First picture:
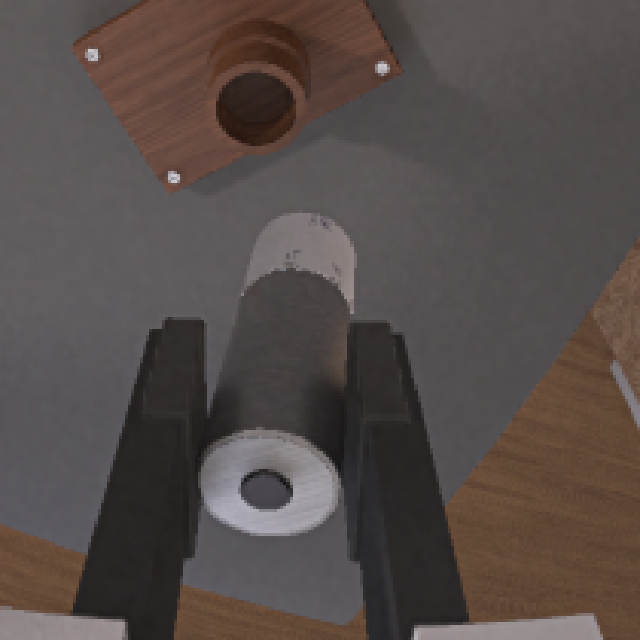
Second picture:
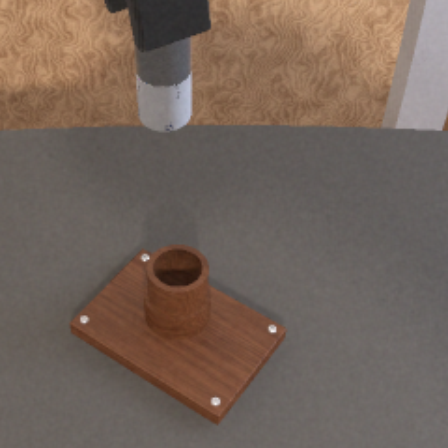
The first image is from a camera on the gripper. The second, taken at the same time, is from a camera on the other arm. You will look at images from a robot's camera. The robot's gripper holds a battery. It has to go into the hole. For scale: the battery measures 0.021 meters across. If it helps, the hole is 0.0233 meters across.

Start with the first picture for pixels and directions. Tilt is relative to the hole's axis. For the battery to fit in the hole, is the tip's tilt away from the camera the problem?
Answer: Yes
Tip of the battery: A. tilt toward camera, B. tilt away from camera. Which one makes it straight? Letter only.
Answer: A
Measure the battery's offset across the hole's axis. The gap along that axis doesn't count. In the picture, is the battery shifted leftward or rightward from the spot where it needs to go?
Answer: It's shifted rightward.
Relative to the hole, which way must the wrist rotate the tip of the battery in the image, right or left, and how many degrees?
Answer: Left, 6 degrees
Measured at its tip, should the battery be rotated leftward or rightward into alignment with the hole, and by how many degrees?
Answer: Leftward, 6°
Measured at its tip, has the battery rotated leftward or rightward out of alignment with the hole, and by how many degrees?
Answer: Rightward, 6°
